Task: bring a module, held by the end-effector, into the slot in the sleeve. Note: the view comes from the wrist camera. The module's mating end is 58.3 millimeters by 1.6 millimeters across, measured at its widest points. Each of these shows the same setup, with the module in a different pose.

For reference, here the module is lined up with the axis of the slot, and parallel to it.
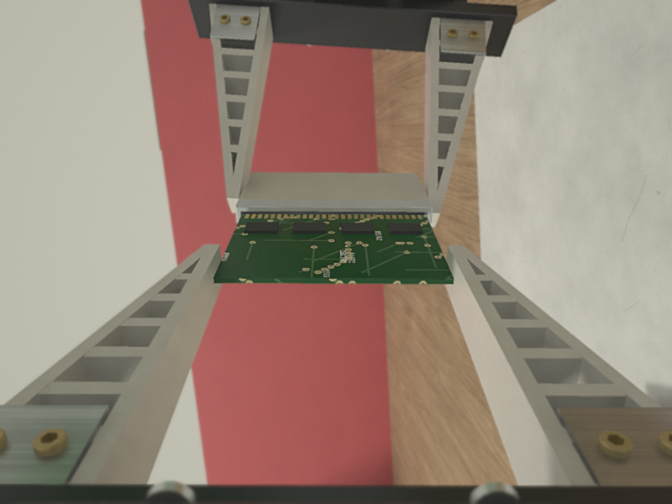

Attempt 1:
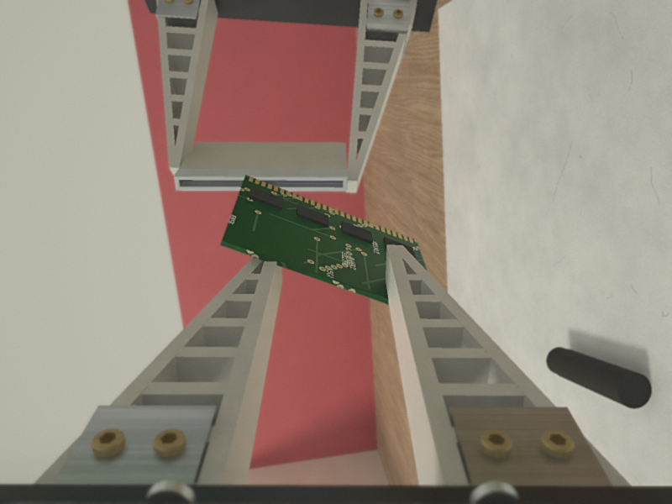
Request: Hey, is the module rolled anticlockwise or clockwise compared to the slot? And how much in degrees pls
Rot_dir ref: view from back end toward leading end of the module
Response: clockwise, 23 degrees
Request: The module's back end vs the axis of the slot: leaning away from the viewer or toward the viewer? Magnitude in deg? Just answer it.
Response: toward, 2 degrees
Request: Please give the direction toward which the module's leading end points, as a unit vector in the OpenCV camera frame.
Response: [-0.02, -0.46, 0.89]

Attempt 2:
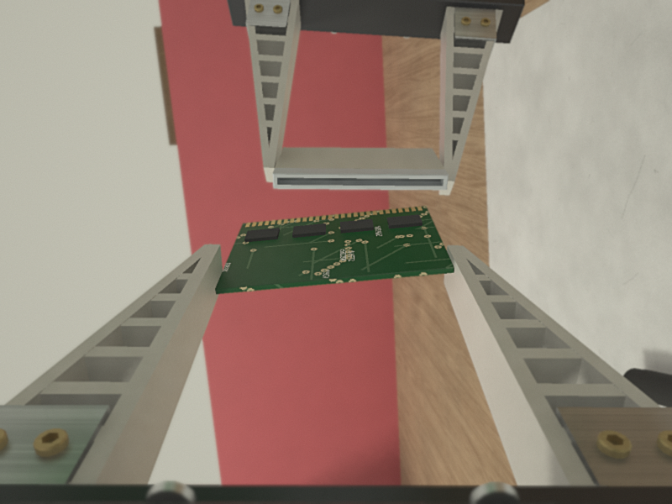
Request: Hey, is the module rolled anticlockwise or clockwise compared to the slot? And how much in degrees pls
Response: anticlockwise, 6 degrees
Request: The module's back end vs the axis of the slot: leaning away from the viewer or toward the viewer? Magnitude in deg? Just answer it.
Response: 0 degrees
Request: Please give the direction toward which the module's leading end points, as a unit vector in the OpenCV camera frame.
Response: [0.00, -0.40, 0.92]

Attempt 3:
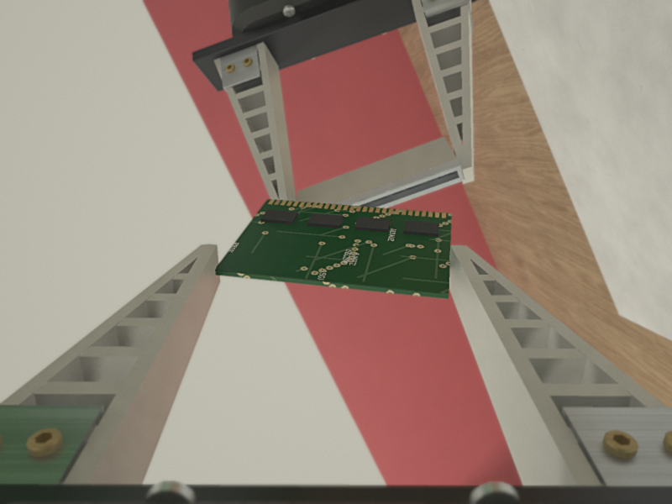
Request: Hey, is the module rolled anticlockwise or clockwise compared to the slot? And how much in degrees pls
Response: clockwise, 22 degrees
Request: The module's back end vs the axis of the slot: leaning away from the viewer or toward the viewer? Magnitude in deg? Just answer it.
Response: away, 4 degrees
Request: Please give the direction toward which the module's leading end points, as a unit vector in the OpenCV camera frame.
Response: [0.19, -0.48, 0.86]

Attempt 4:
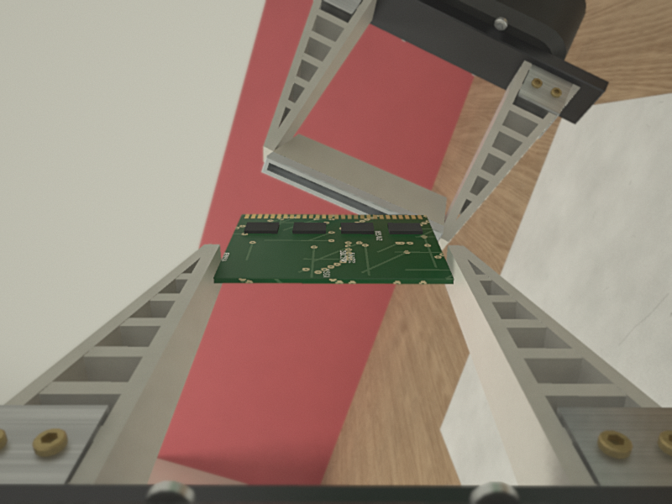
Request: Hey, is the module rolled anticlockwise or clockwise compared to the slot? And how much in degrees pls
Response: anticlockwise, 20 degrees
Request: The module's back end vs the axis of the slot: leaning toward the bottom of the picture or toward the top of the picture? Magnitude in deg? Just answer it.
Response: down, 1 degree
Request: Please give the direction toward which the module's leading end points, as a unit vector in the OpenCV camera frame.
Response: [0.00, -0.40, 0.92]

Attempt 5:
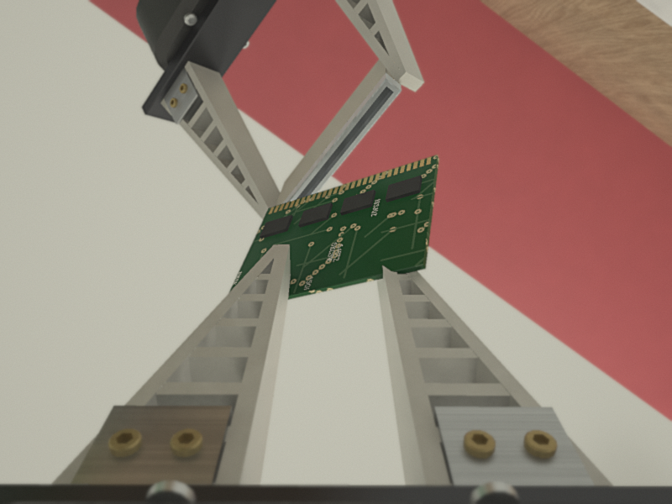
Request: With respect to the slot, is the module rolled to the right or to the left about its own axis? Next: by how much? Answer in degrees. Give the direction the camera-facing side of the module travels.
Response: right, 27 degrees
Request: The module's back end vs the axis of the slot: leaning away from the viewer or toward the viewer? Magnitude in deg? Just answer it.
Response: away, 13 degrees
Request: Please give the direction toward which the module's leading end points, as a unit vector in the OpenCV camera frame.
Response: [0.20, -0.67, 0.72]

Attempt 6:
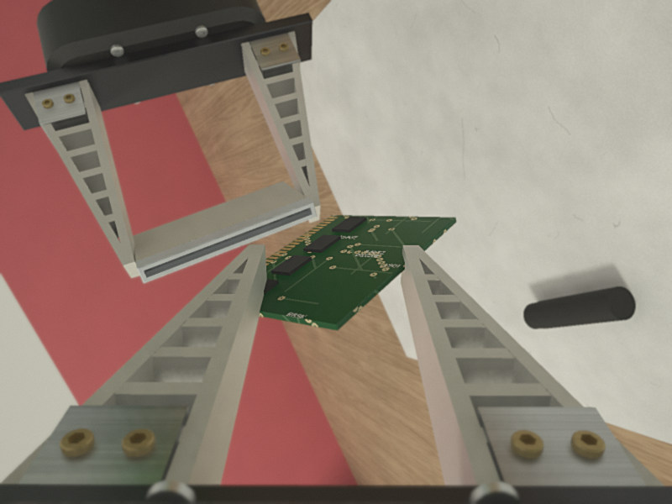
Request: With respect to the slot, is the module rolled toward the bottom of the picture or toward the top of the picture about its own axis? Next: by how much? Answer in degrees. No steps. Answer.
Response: up, 2 degrees
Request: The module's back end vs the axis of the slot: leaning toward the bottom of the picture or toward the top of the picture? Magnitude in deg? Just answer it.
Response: up, 8 degrees
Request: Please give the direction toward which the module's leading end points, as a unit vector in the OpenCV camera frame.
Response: [-0.78, -0.06, 0.62]

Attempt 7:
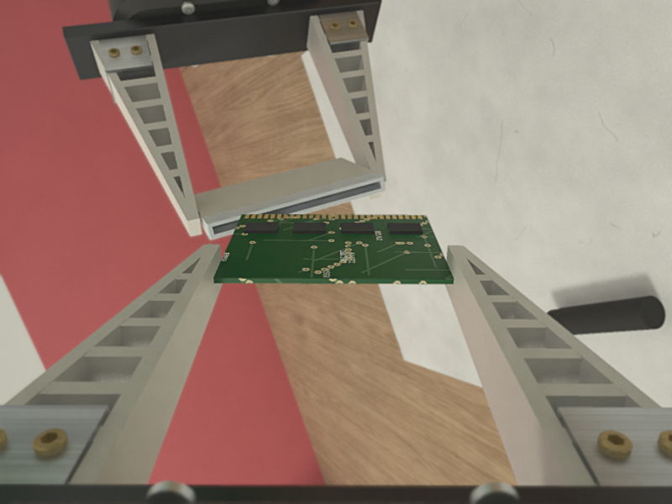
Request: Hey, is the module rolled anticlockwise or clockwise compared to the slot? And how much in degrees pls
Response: clockwise, 9 degrees
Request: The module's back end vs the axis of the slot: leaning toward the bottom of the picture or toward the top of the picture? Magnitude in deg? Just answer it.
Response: down, 4 degrees
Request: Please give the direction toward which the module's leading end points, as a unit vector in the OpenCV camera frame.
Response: [0.00, -0.40, 0.92]
